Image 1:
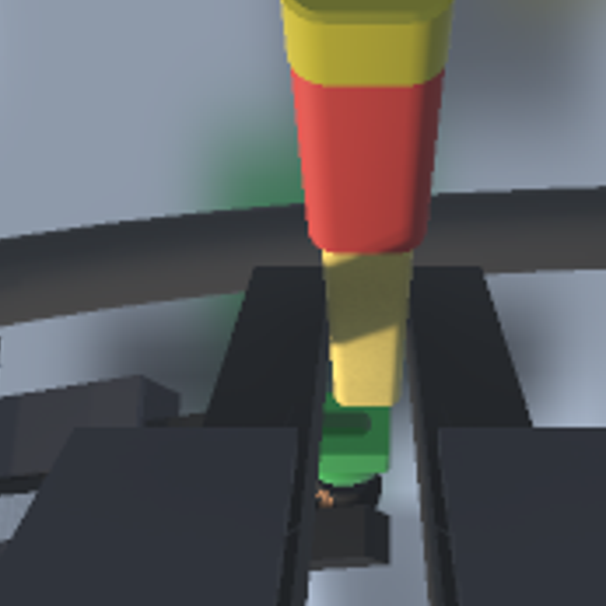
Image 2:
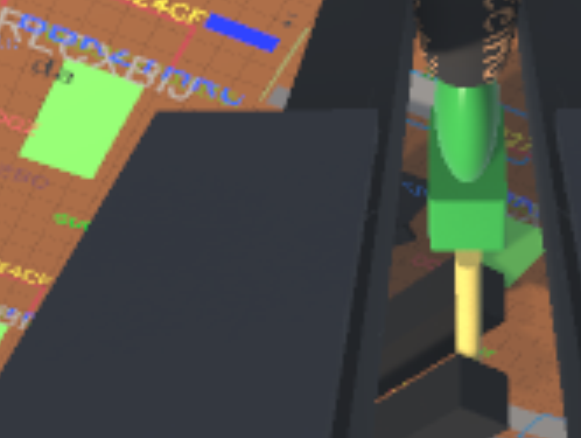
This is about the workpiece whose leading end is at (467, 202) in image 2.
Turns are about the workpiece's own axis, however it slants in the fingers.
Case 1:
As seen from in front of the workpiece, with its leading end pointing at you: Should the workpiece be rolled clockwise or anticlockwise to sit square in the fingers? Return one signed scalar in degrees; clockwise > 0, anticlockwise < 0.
0.0

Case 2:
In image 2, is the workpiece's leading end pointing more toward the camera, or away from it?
Away

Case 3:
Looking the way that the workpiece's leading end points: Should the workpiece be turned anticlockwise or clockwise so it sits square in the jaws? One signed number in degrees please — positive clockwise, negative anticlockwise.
0.0
